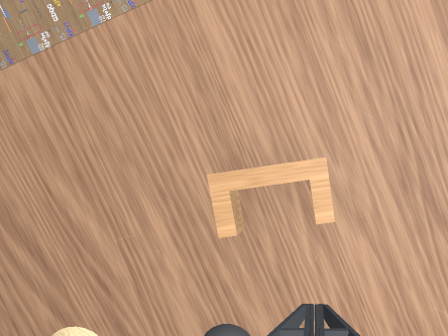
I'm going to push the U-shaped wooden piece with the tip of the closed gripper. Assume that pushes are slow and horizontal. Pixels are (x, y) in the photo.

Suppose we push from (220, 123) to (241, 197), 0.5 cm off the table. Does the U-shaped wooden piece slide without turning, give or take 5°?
No.
